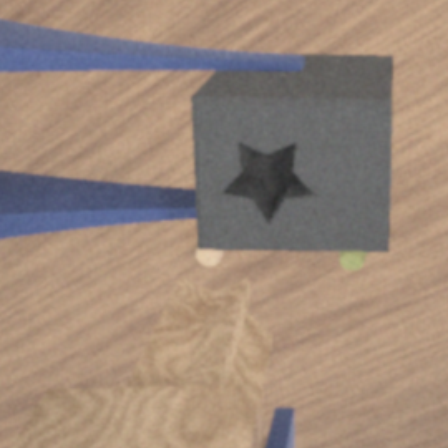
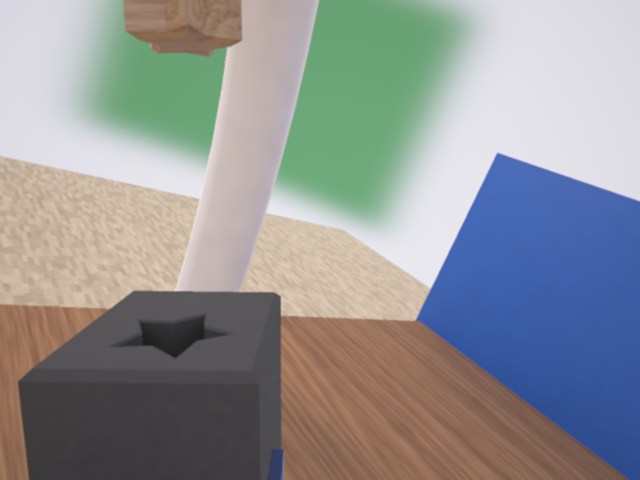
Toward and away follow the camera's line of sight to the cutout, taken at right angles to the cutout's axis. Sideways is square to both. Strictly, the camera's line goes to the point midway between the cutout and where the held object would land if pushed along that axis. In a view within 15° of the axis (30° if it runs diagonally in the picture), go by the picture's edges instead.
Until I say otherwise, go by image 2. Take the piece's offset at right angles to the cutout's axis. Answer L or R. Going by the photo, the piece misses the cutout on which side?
R
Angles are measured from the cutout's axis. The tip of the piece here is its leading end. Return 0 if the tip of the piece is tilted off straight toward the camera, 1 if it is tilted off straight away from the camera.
0
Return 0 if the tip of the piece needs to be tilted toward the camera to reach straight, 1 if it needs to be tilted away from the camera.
1
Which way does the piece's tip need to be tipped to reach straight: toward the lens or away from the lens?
Away from the lens, by 3°.
